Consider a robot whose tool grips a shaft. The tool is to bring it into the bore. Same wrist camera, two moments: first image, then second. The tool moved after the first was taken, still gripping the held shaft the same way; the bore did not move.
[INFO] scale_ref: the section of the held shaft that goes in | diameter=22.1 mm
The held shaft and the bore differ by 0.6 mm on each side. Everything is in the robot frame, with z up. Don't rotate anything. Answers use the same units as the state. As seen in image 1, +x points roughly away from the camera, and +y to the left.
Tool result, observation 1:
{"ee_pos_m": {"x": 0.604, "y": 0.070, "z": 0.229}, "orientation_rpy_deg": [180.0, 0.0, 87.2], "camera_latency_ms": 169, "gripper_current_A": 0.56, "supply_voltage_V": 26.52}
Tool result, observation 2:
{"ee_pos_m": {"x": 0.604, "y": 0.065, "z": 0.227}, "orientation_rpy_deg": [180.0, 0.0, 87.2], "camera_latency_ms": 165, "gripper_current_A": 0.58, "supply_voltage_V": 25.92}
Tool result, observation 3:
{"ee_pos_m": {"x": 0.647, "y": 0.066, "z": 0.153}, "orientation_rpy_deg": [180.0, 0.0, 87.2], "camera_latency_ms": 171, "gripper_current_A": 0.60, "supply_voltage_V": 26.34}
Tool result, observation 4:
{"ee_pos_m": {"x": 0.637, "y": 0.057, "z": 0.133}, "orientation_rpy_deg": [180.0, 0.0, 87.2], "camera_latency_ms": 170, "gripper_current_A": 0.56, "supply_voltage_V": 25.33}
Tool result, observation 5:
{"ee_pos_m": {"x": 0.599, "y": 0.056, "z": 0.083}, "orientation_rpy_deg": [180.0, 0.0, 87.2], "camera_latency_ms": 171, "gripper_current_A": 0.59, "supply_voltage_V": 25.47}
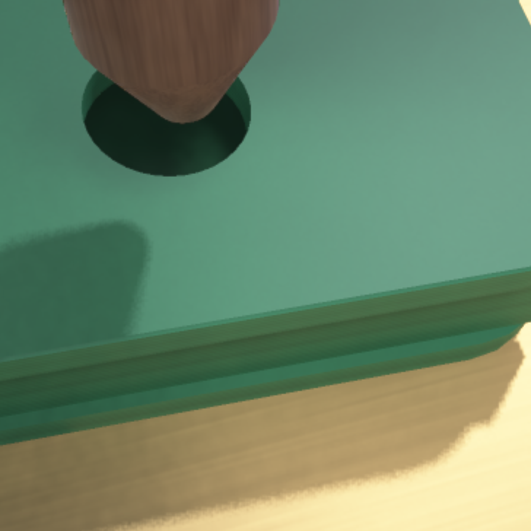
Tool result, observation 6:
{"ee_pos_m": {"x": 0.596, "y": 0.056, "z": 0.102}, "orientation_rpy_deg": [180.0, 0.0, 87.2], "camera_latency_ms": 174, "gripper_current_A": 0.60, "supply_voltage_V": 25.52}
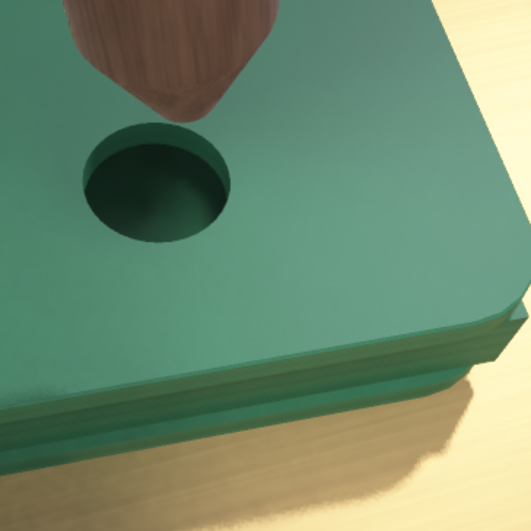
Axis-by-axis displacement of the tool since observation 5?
{"x": -0.003, "y": 0.000, "z": 0.019}

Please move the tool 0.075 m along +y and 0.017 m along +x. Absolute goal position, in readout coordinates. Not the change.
{"x": 0.613, "y": 0.131, "z": 0.102}
